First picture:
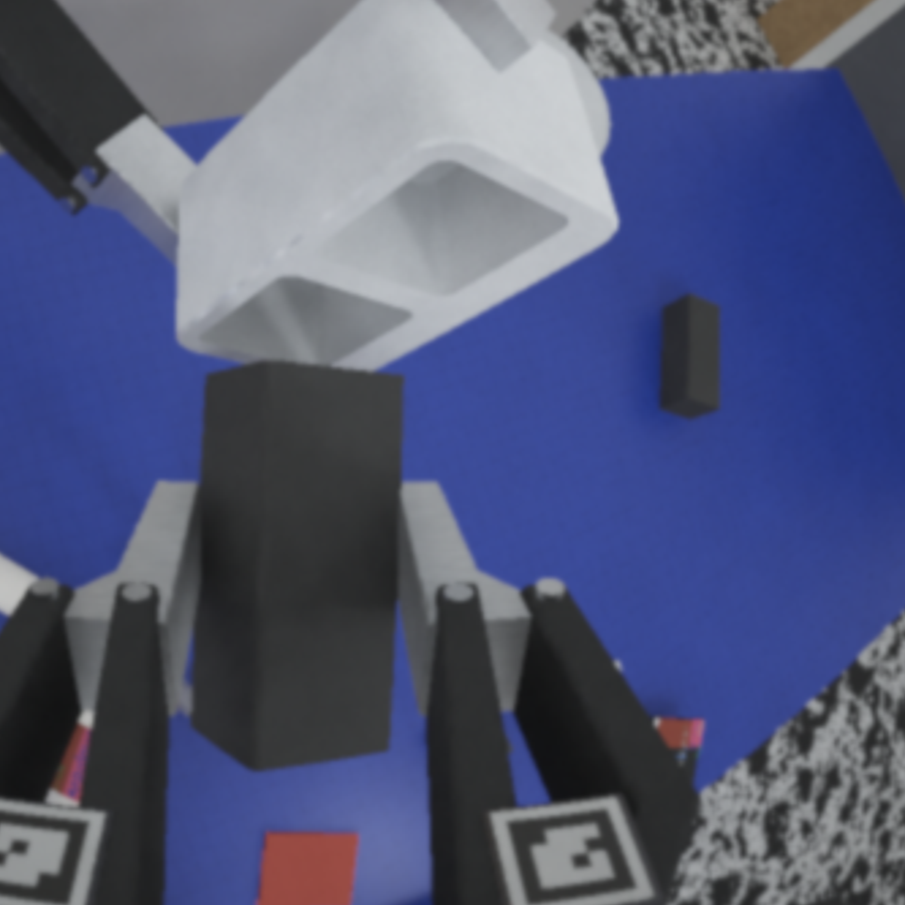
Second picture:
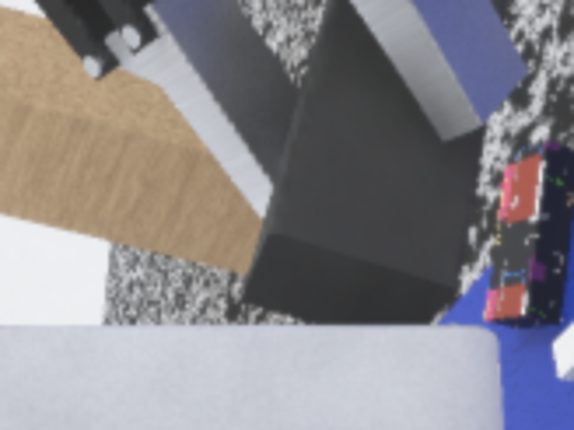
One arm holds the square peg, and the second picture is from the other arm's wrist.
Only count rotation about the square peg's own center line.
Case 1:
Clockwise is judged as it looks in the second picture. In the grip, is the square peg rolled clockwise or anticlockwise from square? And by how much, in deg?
Anticlockwise, 29°
